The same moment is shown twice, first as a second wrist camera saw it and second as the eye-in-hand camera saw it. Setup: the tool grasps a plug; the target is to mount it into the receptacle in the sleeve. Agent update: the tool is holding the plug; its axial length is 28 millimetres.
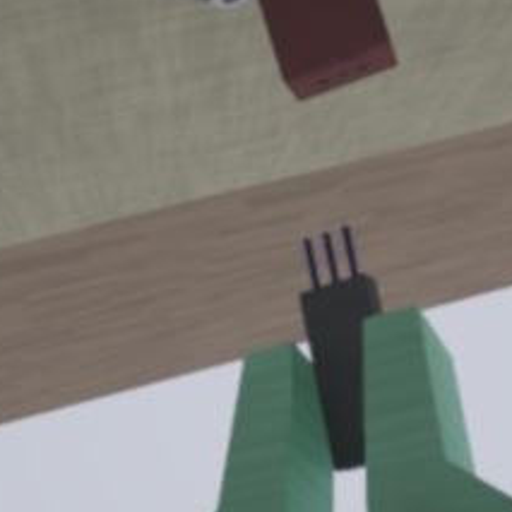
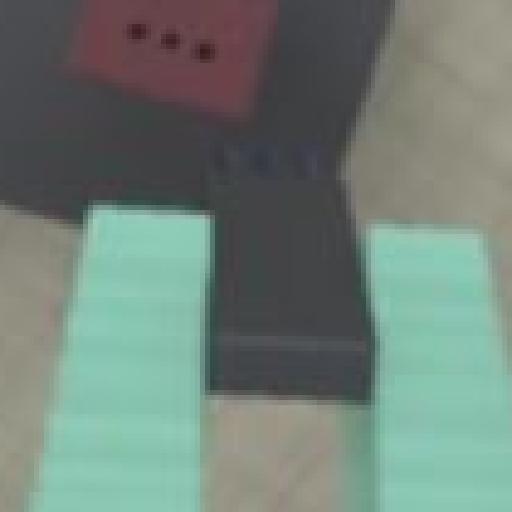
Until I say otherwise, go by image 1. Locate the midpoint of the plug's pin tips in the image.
(325, 233)
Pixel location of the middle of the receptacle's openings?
(343, 75)
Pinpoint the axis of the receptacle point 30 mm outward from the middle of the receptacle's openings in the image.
(417, 310)
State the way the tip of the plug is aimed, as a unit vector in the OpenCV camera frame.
[-0.20, -0.96, 0.17]
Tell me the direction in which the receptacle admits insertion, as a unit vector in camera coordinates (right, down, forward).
[-0.29, -0.95, 0.06]
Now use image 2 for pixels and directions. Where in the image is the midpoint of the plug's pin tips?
(266, 158)
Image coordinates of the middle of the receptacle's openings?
(171, 42)
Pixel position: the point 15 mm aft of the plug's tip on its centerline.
(279, 261)
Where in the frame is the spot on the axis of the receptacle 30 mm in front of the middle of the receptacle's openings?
(152, 147)
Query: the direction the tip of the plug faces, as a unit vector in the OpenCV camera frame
[-0.05, -0.45, 0.89]
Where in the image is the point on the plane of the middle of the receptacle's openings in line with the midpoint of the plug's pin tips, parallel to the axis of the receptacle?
(264, 95)
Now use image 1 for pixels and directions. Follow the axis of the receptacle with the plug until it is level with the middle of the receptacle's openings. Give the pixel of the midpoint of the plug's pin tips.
(282, 92)
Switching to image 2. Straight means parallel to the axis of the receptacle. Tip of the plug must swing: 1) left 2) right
2
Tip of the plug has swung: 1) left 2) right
1
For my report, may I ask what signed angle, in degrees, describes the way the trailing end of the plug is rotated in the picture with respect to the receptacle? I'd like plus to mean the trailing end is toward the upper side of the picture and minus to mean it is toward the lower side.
-8°
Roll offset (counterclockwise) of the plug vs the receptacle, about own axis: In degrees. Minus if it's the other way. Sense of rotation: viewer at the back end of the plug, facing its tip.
+12
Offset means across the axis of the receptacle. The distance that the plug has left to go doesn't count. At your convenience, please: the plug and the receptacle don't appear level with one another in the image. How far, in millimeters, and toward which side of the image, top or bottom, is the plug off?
Toward the bottom, 3.9 mm
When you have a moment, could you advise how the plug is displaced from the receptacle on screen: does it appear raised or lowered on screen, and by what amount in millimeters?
Lowered, 3.9 mm
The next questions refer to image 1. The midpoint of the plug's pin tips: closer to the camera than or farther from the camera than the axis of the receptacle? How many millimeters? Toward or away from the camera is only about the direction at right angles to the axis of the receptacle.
1.0 mm closer
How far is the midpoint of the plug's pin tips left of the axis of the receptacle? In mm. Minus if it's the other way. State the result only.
+7.6
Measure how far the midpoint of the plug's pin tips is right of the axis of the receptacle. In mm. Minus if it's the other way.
-7.6
